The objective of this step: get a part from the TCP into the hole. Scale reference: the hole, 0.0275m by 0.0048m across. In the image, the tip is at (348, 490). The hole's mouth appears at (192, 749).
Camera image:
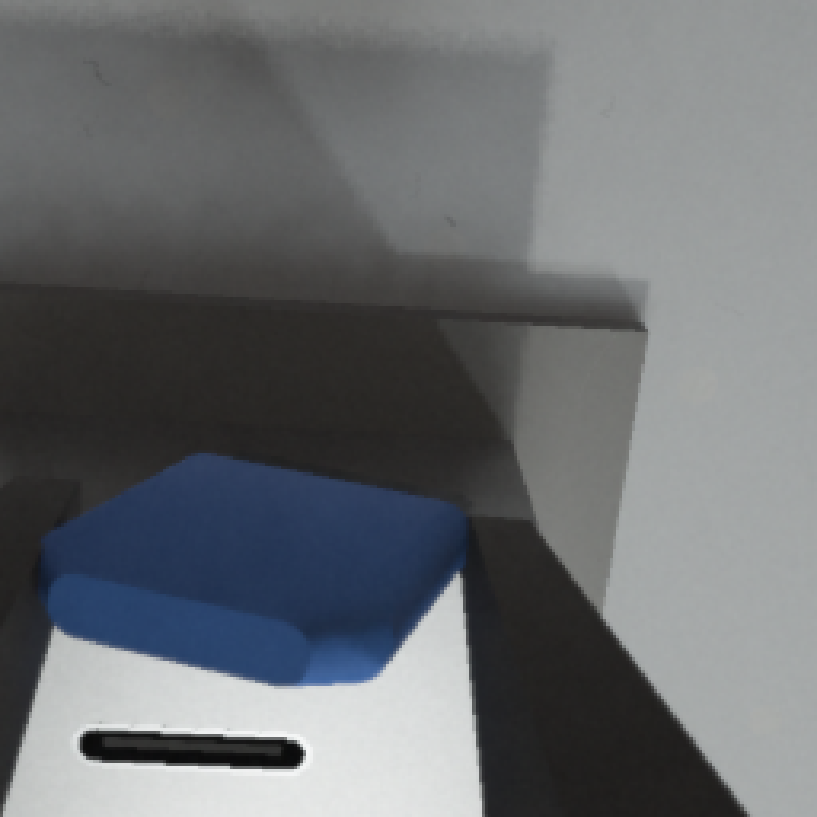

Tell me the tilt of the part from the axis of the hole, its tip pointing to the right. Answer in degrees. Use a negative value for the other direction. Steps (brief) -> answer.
Tip at (348, 490)
30 mm back along its center line: (242, 575)
If it were straight, that would be at (352, 633)
The difference has a component of 114.2 px to the left
At about 12.06 px/mm, that's 114.2 / 12.06 = 9.5 mm
Its back end leans asin(9.5 / 30) = 18° that way, so its tip points to the right
So: 18

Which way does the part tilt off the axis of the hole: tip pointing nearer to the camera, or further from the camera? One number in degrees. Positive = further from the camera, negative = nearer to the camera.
7

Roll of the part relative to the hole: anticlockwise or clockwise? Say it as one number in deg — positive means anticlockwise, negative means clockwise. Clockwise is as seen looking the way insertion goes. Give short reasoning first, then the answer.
Across its tip, its midline runs from (228, 466) to (473, 515)
Matched to the hole, that would run from (228, 470) to (474, 511)
So it's rolled about 2° clockwise
So: -2

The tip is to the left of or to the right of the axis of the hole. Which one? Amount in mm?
14.6 mm right

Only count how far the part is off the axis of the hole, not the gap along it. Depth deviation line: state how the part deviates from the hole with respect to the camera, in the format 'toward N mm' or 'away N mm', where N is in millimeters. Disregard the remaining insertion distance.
toward 40.3 mm
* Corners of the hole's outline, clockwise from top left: (79, 727), (305, 738), (303, 771), (80, 760)
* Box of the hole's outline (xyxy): [79, 727, 305, 771]
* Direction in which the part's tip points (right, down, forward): [0.29, -0.28, 0.92]
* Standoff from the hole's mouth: 10.7 mm
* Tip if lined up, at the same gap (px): (183, 802)
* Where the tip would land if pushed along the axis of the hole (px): (347, 451)
